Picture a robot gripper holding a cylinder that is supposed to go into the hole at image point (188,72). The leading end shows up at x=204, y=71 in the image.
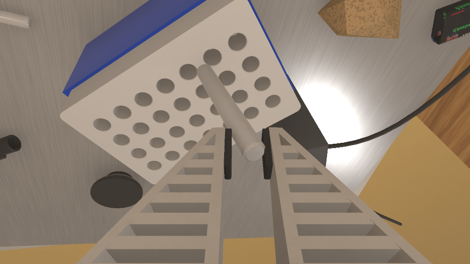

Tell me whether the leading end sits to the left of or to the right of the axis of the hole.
right
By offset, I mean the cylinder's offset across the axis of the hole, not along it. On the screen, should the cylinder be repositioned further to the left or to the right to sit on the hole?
It should be repositioned further to the left.
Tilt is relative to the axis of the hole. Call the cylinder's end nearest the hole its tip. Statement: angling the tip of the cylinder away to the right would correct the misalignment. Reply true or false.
true
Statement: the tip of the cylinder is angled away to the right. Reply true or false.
false
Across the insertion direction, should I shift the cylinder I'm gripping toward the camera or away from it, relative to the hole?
I should shift it away from the camera.
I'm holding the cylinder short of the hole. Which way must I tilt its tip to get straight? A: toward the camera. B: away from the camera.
A
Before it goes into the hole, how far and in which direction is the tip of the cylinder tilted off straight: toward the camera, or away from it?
4° away from the camera
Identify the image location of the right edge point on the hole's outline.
x=197, y=71
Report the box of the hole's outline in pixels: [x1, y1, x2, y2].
[179, 64, 197, 80]
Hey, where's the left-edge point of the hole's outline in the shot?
x=179, y=73
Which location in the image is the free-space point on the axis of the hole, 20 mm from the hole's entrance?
x=190, y=98
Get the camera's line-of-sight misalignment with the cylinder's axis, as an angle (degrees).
28 degrees
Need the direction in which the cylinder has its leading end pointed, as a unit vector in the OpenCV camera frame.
[-0.34, -0.57, 0.75]
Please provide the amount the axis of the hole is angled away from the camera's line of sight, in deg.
30 degrees
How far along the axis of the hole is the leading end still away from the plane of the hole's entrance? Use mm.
5.3 mm
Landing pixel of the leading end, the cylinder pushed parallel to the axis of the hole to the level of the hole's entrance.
x=203, y=64
